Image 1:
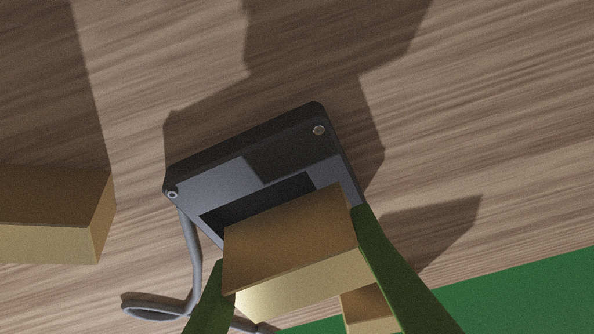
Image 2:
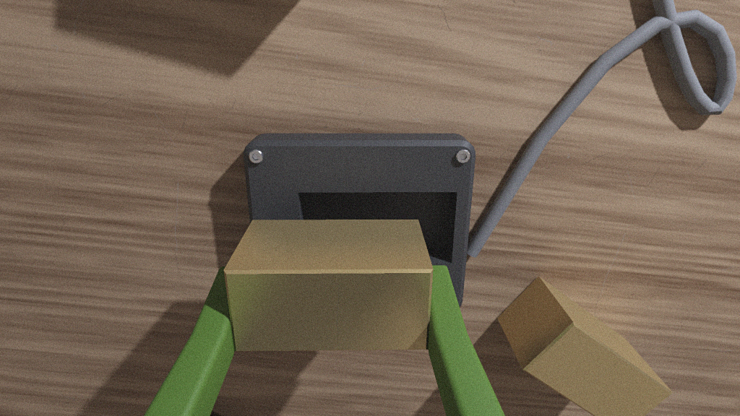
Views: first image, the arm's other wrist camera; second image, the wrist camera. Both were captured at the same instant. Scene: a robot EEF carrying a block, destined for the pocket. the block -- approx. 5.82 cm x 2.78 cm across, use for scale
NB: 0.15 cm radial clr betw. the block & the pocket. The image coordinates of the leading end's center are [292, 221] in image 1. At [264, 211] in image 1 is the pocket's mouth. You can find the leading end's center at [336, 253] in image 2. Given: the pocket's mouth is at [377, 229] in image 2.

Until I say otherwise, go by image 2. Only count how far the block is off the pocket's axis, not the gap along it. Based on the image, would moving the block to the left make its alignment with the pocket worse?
Yes
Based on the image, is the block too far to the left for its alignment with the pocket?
Yes
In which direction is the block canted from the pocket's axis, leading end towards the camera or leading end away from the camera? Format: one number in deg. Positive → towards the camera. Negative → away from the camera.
1
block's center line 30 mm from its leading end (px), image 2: [331, 300]
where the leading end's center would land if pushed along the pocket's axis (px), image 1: [288, 197]
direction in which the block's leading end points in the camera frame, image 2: [-0.02, -0.37, 0.93]
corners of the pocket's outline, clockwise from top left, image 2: [298, 192], [457, 192], [451, 263], [302, 264]
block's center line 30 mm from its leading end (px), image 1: [300, 274]
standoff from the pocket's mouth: 16 mm
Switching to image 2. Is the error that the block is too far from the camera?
Yes
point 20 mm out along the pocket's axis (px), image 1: [266, 241]
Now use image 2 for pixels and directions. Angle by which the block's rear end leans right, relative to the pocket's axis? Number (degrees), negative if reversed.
0
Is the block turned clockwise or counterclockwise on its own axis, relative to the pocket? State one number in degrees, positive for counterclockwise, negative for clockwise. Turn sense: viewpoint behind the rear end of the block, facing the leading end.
0
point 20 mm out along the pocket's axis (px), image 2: [379, 251]
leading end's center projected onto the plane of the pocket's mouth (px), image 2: [338, 235]
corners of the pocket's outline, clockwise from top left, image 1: [197, 215], [305, 170], [327, 207], [229, 246]
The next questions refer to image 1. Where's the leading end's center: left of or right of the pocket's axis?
right
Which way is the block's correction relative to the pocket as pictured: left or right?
Left
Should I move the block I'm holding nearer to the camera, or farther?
I should move it farther.
